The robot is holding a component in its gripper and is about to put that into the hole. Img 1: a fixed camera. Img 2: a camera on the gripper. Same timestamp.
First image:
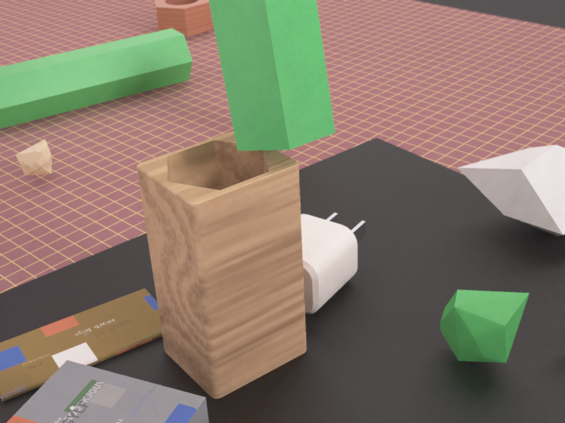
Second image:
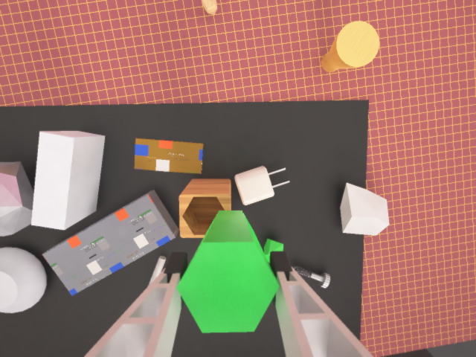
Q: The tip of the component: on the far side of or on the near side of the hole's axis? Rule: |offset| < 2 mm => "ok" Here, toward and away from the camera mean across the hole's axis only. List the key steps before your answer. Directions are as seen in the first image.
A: The first image: leading end at [283, 134], hole at [216, 163]
The second image: leading end at [230, 230], hole at [205, 216]
Let g be the gap along the axis, d the offset away from the first image's camera, and s the offset to the right in the first image
s ≈ 20.6 mm
In the first image it looks 7.0 mm out along the axis: 0.9 g + 0.44 d - 0.02 s = 7.0
In the second image it looks 4.9 mm out along the axis: 0.29 g - 0.92 d + 0.28 s = 4.9
Solving: g = 6.7 mm, d = 3.1 mm
Final answer: Far side
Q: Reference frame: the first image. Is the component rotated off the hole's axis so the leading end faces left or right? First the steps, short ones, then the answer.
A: Leading end at [283, 134]
30 mm back along its center line: [266, 34]
If it were straight, that would be at [278, 37]
The difference has a component of 10.9 px left
At about 3.52 px/mm, that's 10.9 / 3.52 = 3.1 mm
Its back end leans asin(3.1 / 30) = 6° that way, so its leading end points right
Final answer: Right
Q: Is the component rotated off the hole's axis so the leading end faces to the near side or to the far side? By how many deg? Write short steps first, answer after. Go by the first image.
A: If it were straight, the component would be seen about 66° from end-on
It's seen about 74° from end-on
Its back end leans 74 - 66 = 8° to the far side, so its leading end points to the near side
Final answer: Near side, 8 degrees
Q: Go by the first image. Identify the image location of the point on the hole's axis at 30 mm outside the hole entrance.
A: [207, 68]
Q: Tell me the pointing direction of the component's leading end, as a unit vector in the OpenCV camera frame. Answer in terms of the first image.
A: [0.16, 0.92, 0.37]
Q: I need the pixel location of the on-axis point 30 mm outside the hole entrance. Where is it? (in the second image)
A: [201, 229]
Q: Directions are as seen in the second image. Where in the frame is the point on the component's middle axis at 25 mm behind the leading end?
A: [230, 235]
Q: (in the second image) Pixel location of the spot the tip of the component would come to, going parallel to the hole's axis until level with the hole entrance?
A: [230, 227]
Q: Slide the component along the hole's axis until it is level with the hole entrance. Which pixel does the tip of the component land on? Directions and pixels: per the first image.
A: [284, 154]
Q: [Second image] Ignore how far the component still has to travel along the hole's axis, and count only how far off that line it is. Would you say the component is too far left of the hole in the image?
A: No
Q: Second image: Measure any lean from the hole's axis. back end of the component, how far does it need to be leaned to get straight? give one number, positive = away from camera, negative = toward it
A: +10°
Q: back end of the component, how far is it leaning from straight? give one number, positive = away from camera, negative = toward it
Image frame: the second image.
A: -10°
